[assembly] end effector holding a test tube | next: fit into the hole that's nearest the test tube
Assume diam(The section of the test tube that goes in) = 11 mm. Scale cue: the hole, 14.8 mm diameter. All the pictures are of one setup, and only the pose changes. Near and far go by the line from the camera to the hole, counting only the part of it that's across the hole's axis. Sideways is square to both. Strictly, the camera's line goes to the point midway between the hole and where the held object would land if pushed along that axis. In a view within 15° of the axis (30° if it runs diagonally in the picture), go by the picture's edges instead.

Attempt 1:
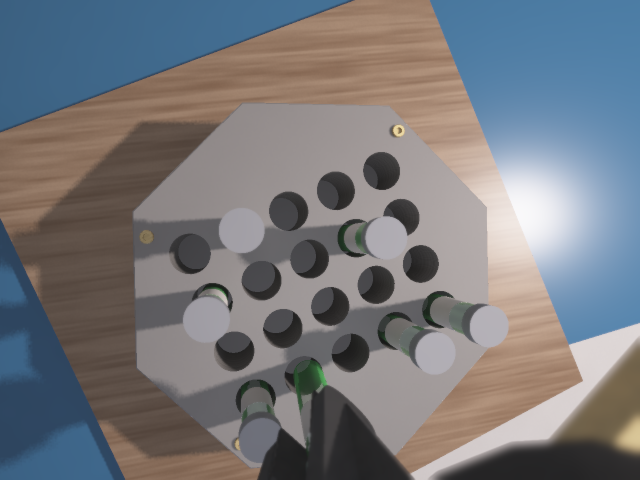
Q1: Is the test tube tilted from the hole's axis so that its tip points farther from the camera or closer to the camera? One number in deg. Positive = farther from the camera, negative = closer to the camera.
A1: -4

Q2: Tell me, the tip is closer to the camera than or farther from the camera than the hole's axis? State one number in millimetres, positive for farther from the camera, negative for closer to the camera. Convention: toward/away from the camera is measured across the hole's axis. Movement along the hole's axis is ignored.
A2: -0.9
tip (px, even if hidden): (307,373)
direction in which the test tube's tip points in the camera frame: [-0.12, -0.10, 0.99]

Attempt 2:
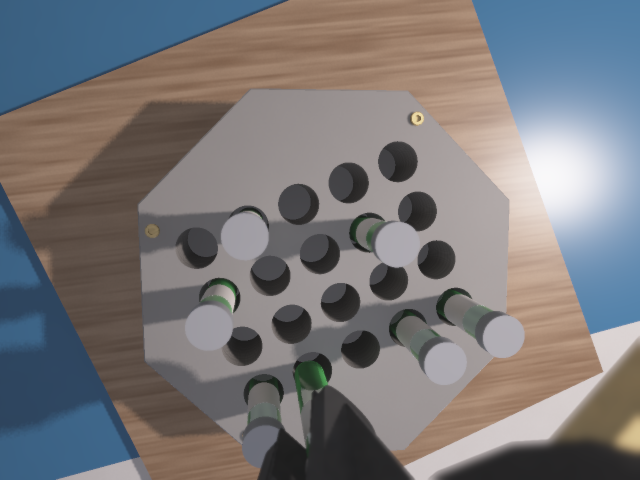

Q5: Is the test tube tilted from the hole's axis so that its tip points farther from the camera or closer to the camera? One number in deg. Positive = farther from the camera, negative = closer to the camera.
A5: 0

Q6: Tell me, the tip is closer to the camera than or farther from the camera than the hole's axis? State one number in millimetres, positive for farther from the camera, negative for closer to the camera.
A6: 0.6
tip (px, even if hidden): (308,374)
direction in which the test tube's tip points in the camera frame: [-0.11, -0.09, 0.99]

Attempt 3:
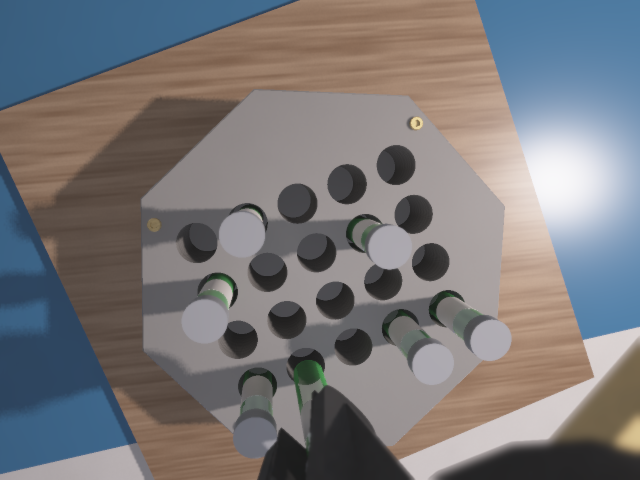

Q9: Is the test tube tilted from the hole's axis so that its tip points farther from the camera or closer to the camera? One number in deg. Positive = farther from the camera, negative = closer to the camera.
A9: 1

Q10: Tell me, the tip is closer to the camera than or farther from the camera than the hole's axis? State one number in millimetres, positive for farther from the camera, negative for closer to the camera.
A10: 0.6
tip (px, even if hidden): (307,373)
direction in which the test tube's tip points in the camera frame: [-0.12, -0.10, 0.99]

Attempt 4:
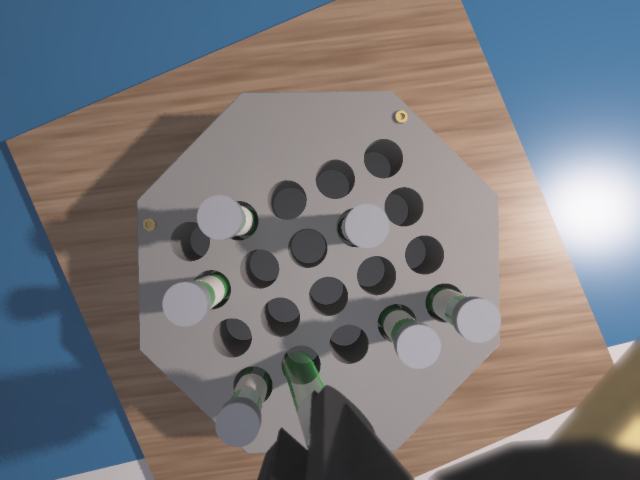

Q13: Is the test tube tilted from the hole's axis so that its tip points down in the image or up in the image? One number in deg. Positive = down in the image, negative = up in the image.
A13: -9

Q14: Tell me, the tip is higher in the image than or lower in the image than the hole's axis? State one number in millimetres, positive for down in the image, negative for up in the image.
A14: -1.1
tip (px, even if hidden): (297,364)
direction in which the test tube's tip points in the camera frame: [-0.19, -0.18, 0.97]

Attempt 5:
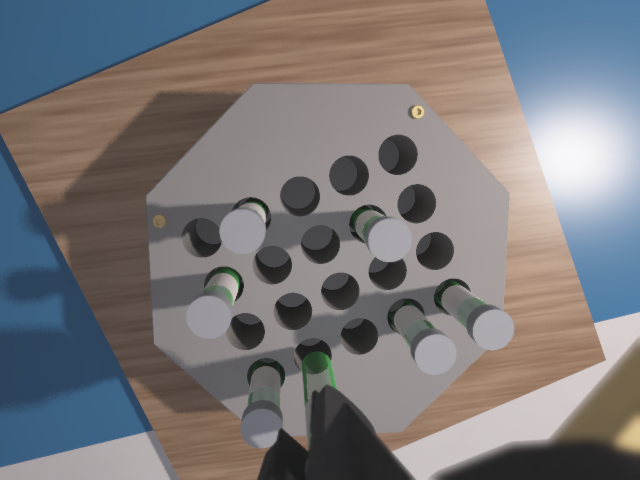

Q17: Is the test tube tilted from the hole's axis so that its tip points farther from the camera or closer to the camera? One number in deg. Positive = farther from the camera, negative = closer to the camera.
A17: 0

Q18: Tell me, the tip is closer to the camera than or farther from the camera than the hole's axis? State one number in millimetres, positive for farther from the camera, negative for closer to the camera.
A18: 0.0
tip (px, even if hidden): (316,364)
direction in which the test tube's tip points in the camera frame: [-0.07, -0.15, 0.99]

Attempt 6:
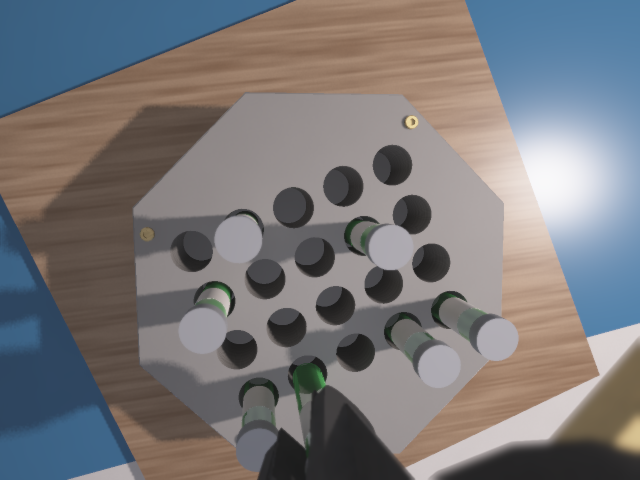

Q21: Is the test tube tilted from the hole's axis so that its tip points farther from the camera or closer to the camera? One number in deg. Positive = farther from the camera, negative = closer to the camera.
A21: 1

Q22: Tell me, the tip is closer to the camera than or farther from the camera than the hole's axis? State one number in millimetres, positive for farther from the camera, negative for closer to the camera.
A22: 0.5
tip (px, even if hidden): (307,376)
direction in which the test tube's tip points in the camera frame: [-0.12, -0.08, 0.99]

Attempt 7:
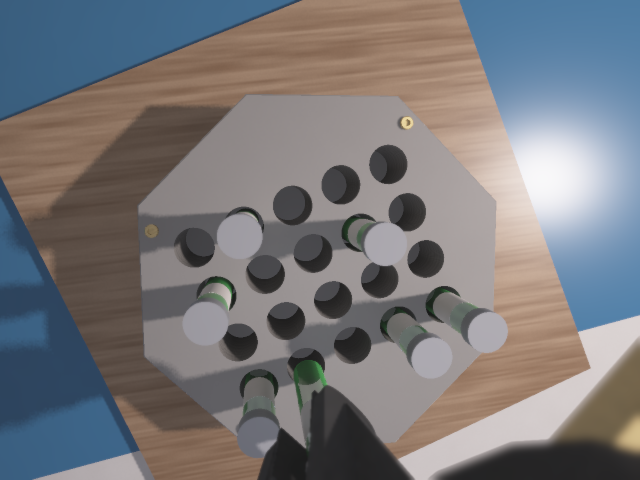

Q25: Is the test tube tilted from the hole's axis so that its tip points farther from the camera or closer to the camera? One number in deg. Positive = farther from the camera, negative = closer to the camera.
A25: 0

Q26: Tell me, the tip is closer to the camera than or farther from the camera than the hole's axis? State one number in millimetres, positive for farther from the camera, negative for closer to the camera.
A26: 0.0
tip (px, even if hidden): (307,373)
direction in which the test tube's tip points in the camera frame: [-0.12, -0.10, 0.99]

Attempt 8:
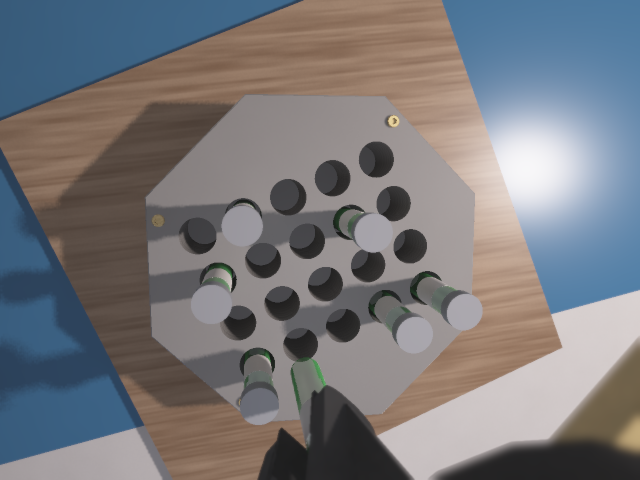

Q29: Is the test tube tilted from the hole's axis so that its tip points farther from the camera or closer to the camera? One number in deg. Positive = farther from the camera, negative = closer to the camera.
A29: 0

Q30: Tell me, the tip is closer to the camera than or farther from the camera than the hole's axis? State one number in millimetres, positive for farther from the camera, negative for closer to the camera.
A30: 0.8
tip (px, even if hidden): (305,370)
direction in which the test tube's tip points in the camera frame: [-0.14, -0.12, 0.98]
